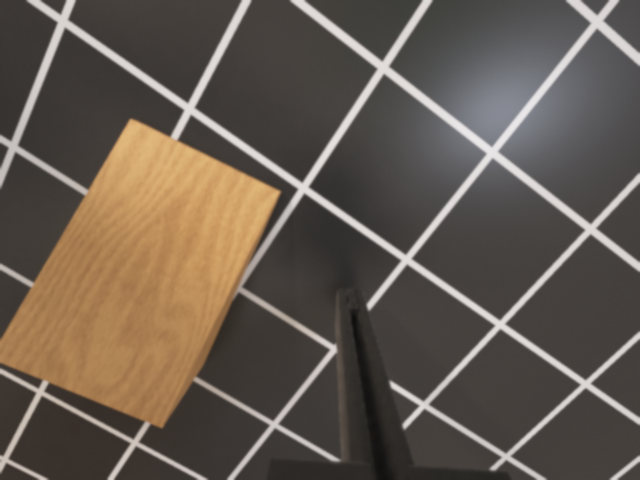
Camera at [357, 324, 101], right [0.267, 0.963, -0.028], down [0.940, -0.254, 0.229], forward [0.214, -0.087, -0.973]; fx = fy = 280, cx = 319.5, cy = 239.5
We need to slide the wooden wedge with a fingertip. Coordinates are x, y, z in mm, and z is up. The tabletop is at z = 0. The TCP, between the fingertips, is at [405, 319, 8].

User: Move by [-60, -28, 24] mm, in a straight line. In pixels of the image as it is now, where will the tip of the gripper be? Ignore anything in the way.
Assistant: [183, 160]

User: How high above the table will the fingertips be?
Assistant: 32 mm

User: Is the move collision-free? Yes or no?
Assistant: Yes

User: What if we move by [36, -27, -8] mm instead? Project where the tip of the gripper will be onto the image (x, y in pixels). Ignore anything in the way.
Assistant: [307, 389]

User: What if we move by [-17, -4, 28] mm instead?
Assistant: [325, 305]
